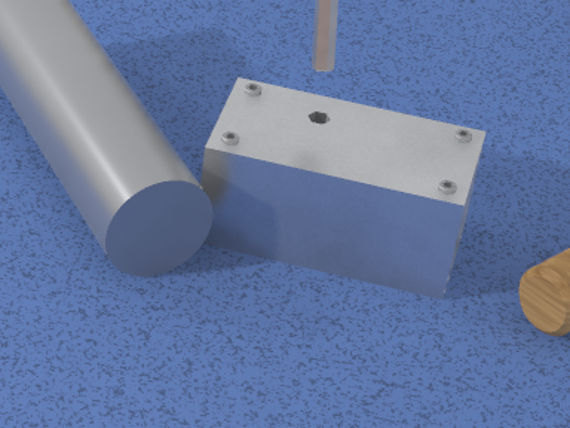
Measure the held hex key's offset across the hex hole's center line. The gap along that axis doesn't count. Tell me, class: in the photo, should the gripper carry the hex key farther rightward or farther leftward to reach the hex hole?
It should carry it farther rightward.
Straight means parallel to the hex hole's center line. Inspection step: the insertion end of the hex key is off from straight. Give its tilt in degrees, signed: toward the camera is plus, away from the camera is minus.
20.2°
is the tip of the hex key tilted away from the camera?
no
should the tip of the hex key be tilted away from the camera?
yes
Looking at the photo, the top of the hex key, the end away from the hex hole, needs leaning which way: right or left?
right
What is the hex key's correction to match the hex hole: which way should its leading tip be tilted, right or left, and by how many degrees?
Left, 5.8 degrees
